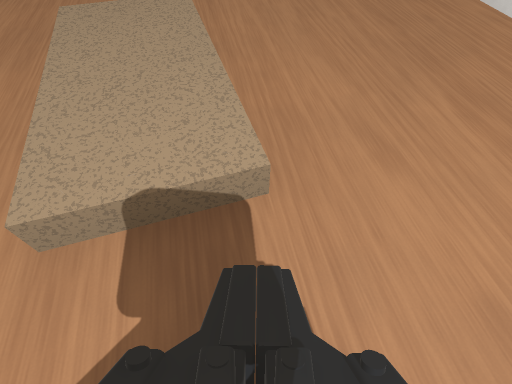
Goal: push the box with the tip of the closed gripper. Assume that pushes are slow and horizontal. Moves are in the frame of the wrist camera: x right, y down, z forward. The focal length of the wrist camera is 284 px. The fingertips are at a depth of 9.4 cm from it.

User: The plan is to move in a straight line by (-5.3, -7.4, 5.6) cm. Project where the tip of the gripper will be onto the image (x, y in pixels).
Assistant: (155, 115)

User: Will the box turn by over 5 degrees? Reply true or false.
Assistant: false

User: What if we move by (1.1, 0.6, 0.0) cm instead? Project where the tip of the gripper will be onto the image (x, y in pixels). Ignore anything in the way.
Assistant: (288, 311)
